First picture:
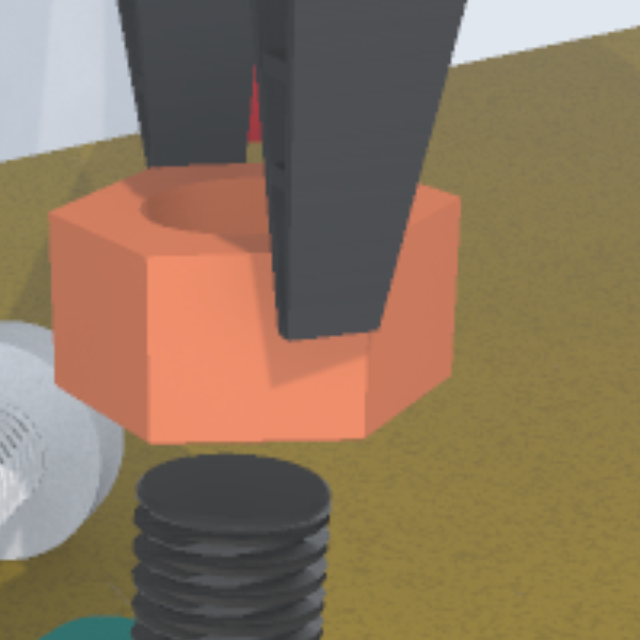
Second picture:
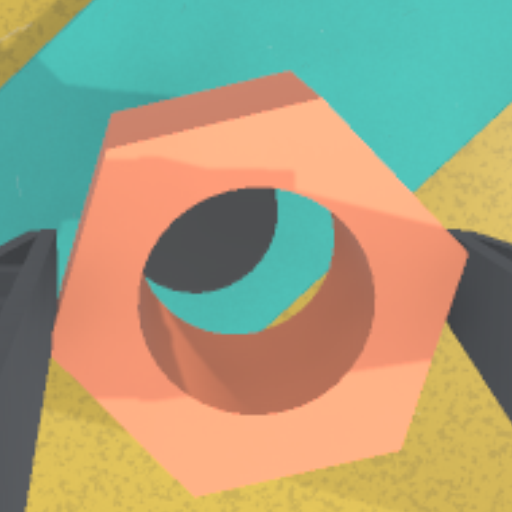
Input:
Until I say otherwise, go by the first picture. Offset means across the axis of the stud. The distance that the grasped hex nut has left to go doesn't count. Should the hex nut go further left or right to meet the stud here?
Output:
left
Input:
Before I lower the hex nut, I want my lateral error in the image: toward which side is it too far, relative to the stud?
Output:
The right.
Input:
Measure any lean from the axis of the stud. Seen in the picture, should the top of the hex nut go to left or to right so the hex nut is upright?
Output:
right
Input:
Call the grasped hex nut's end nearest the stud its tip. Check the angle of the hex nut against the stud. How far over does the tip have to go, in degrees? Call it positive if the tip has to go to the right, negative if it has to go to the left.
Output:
-2°
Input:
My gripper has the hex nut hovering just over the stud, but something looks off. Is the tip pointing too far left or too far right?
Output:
Too far right.
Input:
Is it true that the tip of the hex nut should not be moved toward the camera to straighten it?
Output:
No
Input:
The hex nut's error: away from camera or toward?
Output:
Toward the camera.
